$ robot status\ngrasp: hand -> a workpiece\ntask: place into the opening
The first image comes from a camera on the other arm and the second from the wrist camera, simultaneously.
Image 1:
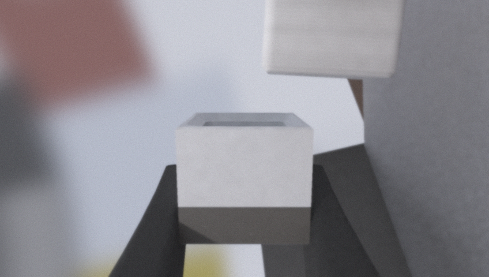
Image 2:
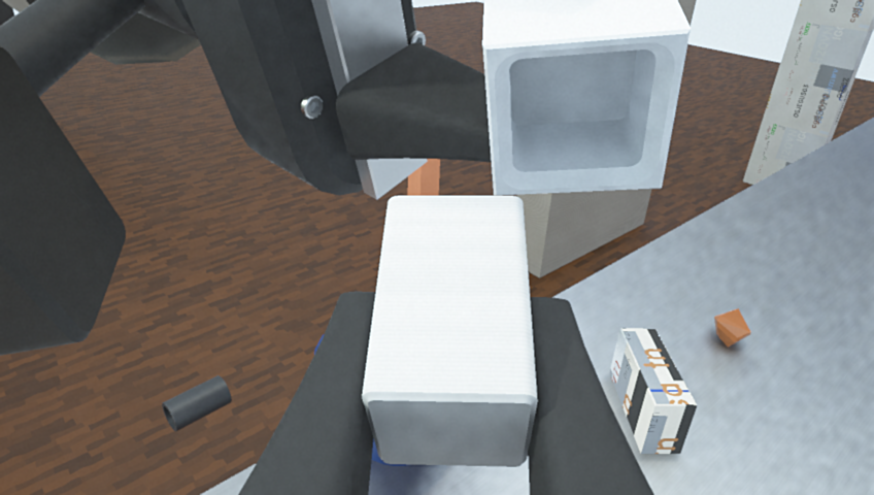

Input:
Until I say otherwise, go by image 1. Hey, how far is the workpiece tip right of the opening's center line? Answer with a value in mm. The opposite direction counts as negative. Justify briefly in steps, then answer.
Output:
Tip at (320, 75), opening at (244, 118)
Gap along the axis ≈ 9.6 mm
Pushed straight in, it lands at (317, 132)
Its miss has a component of 72.1 px right
Scale that way ≈ 5.04 px/mm
Offset = 72.1 / 5.04 = 14.3 mm
So: +14.3
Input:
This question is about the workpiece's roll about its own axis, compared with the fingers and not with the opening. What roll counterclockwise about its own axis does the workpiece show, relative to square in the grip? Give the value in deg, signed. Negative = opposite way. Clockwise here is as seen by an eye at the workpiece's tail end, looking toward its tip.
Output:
+2
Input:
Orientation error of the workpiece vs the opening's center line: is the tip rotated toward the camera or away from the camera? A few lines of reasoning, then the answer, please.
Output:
If it were straight, the workpiece would be seen about 90° from end-on
It's seen about 92° from end-on
Its tail end leans 92 - 90 = 2° away from the camera, so its tip points toward the camera
So: Toward
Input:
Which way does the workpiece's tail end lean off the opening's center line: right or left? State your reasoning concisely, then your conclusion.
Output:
Tip at (320, 75)
10 mm back along its center line: (325, 12)
If it were straight, that would be at (322, 12)
The difference has a component of 3.5 px right
At about 6.29 px/mm, that's 3.5 / 6.29 = 0.6 mm
Its tail end leans asin(0.6 / 10) = 3° that way, so its tip points left
So: Right
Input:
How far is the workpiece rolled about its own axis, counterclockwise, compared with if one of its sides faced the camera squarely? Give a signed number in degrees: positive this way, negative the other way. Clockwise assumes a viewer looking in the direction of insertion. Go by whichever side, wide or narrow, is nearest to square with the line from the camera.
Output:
+7
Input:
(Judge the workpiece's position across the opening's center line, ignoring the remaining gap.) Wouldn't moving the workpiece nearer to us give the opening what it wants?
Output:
No
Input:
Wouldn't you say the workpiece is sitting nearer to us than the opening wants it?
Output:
Yes
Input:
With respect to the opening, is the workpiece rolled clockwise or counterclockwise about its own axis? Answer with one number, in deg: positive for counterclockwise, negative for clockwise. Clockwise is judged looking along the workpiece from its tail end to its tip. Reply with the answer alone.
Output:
-5
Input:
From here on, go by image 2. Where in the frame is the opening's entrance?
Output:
(580, 124)
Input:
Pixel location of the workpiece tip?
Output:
(456, 238)
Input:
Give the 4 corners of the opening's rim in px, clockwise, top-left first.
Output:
(508, 67), (660, 55), (642, 174), (513, 180)
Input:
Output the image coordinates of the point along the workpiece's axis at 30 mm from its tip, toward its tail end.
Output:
(450, 425)
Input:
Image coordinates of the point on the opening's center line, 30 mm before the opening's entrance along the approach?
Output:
(605, 281)
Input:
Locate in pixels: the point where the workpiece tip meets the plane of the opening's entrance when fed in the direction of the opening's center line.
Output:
(459, 196)
